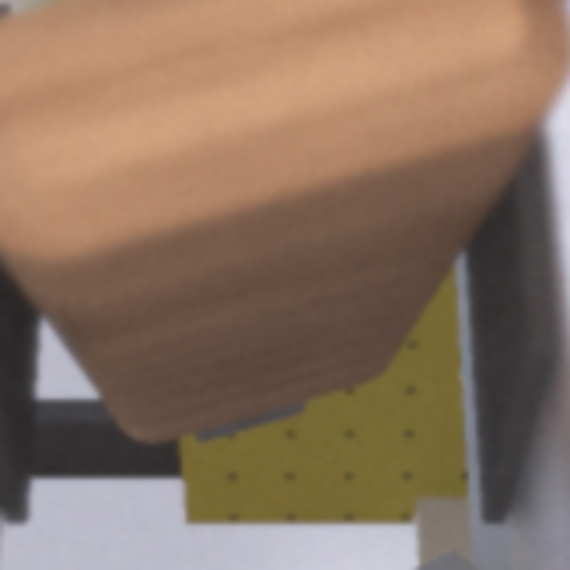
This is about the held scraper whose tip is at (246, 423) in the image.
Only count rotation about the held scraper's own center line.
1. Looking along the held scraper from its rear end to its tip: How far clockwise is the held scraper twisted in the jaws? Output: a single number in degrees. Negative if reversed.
-16
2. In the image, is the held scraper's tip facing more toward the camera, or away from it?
Away
